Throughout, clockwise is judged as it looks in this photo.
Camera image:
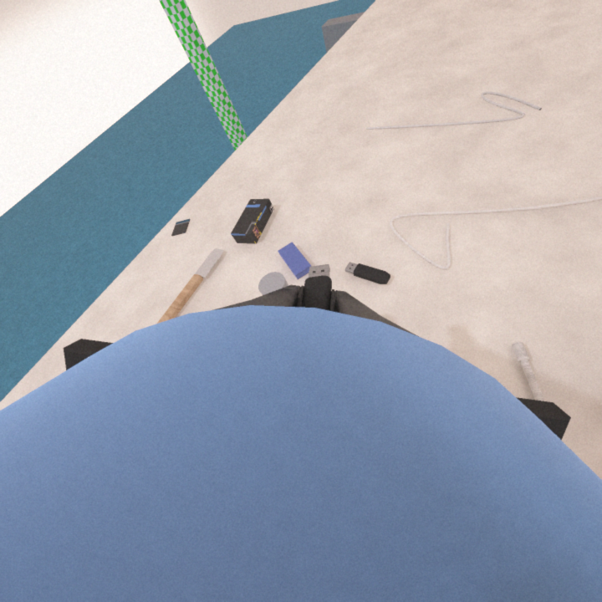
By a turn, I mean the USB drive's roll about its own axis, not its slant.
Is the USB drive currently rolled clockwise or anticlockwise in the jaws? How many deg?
anticlockwise, 19°

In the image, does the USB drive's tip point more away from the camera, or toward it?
away
